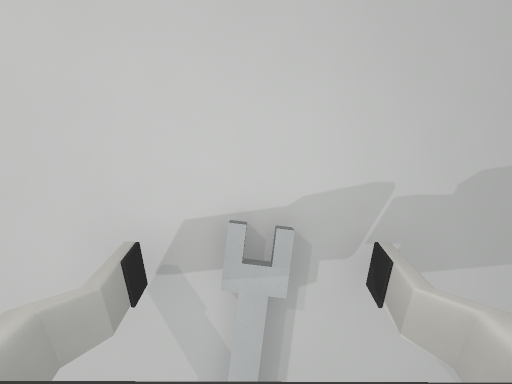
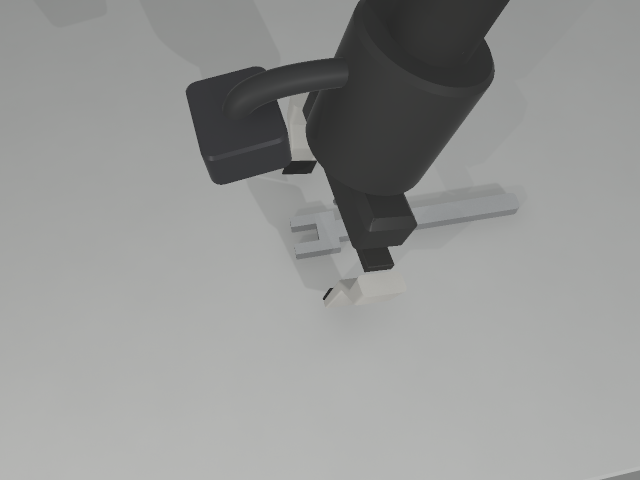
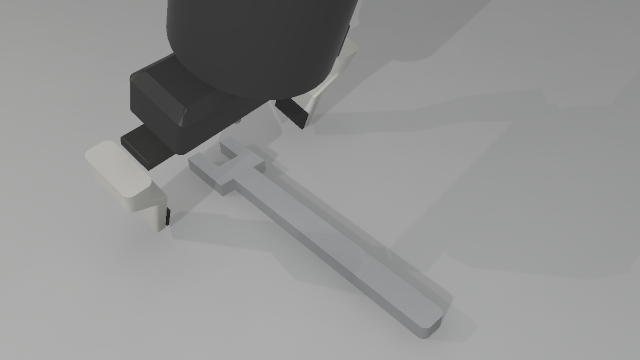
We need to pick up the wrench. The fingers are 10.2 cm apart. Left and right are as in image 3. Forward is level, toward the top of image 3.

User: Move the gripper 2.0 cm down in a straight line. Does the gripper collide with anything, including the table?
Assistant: Yes.
